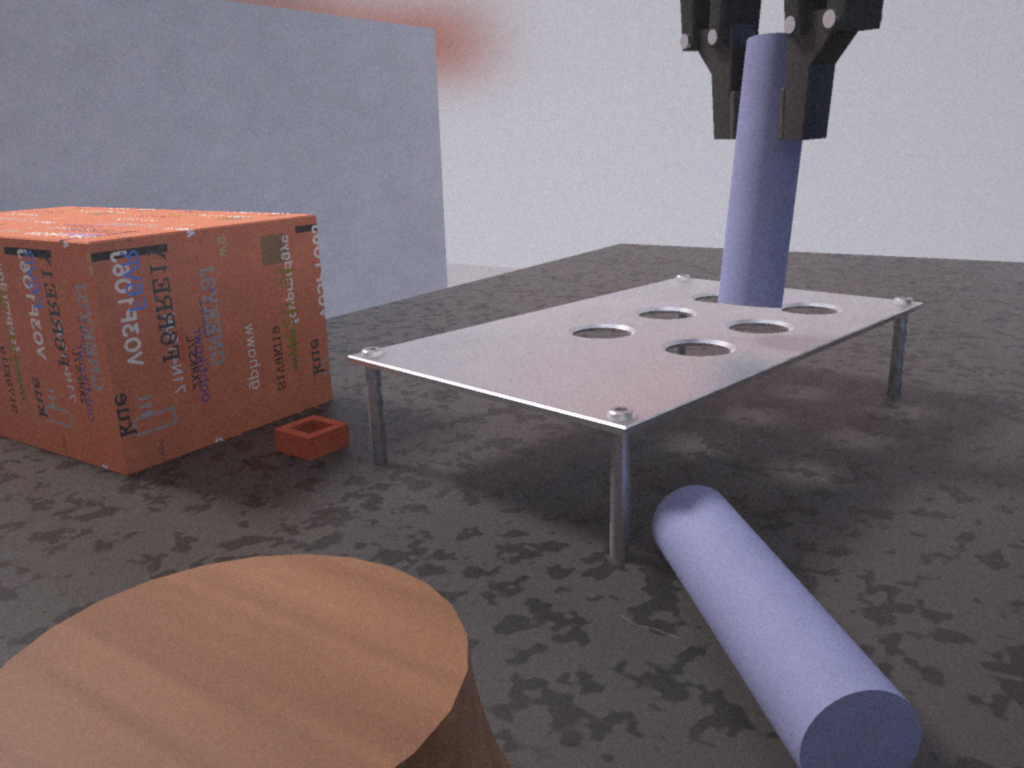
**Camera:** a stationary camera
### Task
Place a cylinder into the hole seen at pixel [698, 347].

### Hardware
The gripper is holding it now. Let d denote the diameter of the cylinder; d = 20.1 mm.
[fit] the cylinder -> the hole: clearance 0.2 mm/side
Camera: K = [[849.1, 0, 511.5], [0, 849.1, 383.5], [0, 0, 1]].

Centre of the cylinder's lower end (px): [749, 304]
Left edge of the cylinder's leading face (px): [717, 302]
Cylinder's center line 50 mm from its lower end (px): [768, 145]
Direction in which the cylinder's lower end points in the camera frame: [-0.07, 0.98, 0.16]
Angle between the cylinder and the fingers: 12°
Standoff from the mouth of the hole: 11.6 mm
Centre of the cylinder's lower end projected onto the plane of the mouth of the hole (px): [747, 339]
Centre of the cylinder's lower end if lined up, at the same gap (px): [699, 311]
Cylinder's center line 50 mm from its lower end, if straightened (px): [757, 144]
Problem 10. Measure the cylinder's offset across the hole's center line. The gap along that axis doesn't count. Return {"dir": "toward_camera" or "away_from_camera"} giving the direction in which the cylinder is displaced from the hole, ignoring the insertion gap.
{"dir": "away_from_camera"}
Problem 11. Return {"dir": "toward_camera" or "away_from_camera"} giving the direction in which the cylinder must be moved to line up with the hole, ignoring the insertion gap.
{"dir": "toward_camera"}
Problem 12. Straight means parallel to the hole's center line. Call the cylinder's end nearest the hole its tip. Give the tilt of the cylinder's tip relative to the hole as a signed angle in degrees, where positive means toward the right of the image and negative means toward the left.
-4°
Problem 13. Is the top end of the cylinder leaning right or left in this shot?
Right.
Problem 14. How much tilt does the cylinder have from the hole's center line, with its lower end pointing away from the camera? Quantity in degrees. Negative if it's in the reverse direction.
-8
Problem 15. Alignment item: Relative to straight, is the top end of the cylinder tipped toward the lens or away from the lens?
The top end is tipped 8° away from the lens.
